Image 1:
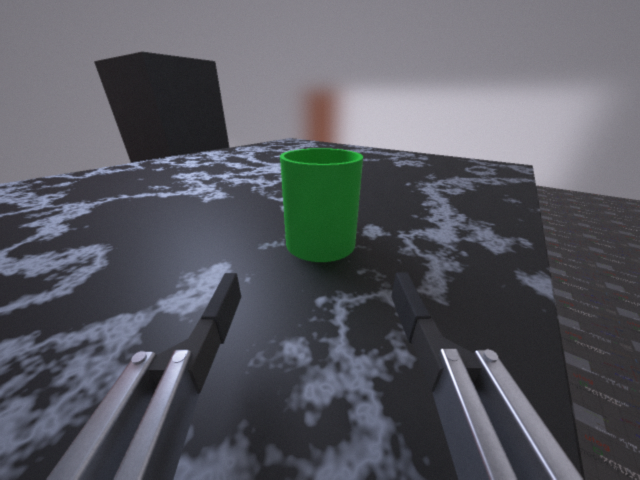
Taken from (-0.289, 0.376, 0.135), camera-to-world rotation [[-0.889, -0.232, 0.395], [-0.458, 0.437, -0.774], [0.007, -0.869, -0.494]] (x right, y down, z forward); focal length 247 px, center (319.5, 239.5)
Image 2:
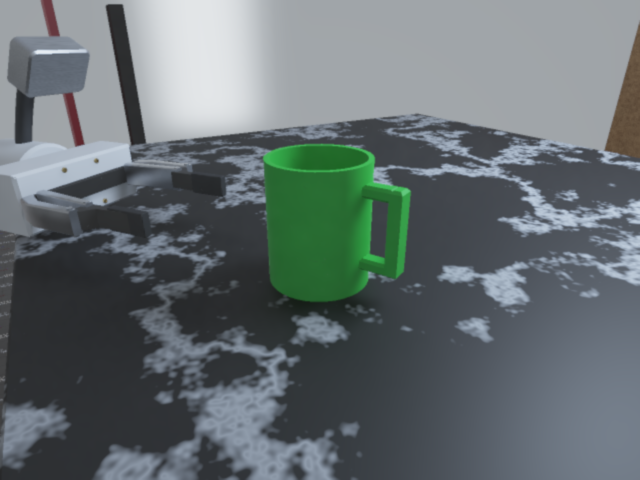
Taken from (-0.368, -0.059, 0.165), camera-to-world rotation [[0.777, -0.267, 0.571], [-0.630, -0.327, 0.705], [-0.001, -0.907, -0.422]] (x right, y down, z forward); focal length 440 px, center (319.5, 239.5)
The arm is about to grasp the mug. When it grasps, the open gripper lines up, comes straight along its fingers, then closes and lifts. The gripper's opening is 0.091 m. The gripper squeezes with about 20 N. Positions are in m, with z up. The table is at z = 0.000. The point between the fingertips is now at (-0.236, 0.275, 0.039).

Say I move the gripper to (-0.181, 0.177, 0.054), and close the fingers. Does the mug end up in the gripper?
Yes.

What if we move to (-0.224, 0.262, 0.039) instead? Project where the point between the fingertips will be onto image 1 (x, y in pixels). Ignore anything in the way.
(310, 267)
